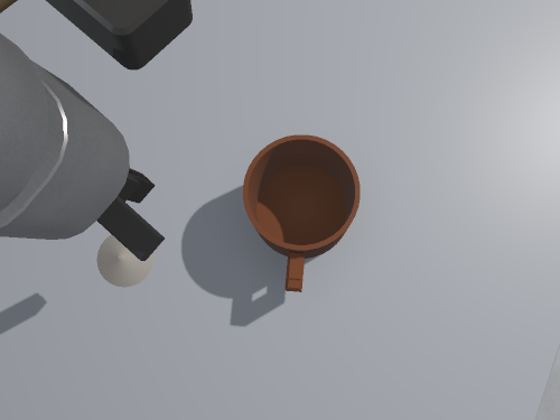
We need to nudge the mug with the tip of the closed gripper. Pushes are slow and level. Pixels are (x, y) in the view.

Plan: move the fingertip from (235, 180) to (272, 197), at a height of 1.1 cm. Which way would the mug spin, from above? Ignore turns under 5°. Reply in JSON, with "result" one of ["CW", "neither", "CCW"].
{"result": "neither"}
